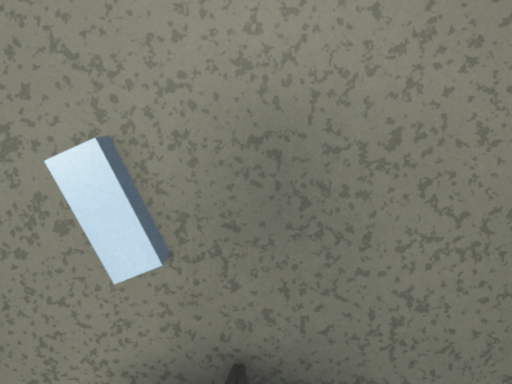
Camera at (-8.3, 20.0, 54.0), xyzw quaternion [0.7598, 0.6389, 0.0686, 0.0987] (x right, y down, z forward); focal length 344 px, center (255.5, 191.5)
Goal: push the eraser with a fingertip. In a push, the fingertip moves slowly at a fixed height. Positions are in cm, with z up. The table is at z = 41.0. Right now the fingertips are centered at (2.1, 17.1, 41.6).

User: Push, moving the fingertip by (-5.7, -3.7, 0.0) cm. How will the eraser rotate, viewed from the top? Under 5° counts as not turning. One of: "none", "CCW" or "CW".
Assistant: CW
